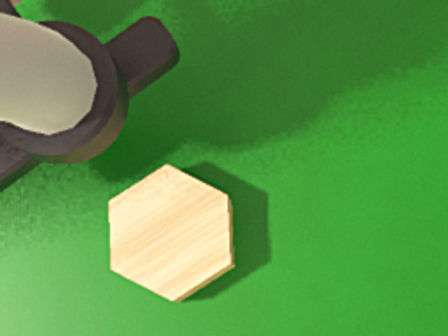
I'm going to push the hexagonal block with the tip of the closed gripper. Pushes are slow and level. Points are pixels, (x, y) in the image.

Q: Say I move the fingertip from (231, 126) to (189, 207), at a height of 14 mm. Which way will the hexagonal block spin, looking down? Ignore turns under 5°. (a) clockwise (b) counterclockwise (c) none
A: c
